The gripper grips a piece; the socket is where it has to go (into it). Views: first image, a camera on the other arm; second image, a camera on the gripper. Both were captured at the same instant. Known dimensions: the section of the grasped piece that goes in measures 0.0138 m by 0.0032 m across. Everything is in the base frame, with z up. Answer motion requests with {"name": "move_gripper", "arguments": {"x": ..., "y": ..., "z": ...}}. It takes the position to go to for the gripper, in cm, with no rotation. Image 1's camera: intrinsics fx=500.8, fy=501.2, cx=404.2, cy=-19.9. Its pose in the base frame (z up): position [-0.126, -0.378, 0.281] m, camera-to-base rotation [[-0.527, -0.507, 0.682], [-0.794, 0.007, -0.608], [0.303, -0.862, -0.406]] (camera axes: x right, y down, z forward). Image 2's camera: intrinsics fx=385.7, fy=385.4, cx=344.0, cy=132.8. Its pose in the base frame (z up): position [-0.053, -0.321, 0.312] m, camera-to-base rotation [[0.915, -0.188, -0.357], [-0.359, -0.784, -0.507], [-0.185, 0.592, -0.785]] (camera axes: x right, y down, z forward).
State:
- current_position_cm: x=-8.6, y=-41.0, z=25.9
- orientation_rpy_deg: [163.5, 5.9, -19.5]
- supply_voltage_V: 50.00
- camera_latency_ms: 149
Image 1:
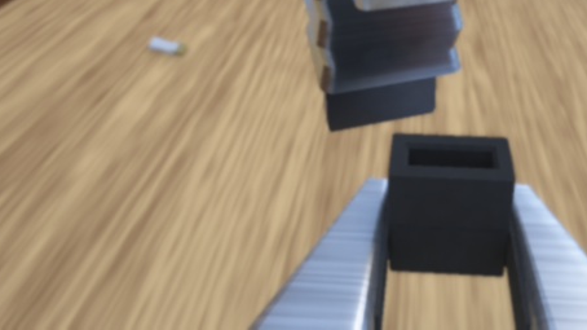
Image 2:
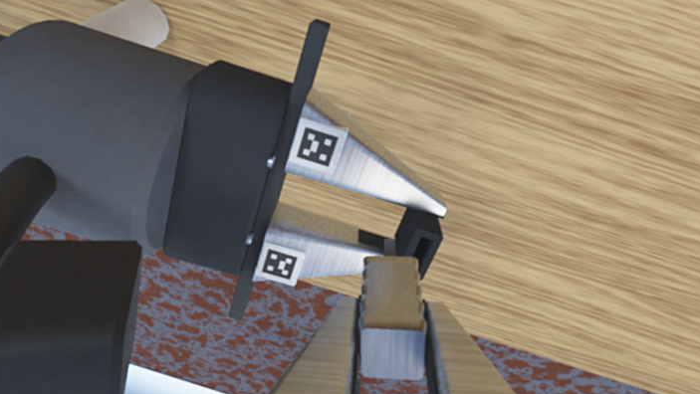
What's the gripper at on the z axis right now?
25.9 cm
